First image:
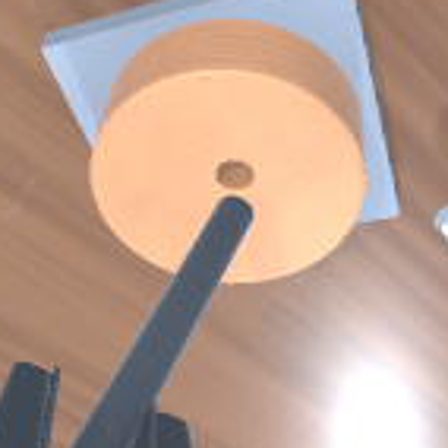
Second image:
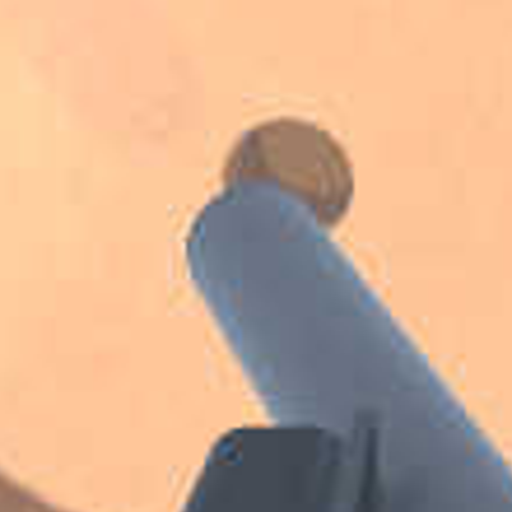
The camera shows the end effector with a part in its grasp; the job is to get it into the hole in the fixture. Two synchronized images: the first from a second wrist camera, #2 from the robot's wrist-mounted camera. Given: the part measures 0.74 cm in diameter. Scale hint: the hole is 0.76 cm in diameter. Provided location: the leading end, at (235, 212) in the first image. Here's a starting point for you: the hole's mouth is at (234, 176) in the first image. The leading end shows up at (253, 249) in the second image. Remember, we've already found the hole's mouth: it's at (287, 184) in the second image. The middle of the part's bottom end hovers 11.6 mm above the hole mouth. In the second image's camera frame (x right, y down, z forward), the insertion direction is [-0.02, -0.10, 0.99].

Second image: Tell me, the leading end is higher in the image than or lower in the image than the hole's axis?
Lower
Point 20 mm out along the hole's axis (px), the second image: (236, 259)
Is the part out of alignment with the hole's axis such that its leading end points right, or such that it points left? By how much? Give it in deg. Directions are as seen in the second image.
Left, 16°
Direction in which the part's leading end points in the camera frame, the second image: [-0.30, -0.11, 0.95]
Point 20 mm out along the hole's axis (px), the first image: (227, 247)
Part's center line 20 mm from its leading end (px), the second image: (312, 337)
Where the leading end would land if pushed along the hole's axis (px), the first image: (239, 172)
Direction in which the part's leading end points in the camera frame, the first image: [0.37, -0.62, 0.70]
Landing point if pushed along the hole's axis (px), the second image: (282, 206)
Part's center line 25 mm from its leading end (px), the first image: (189, 293)
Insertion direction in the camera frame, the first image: [0.12, -0.75, 0.65]
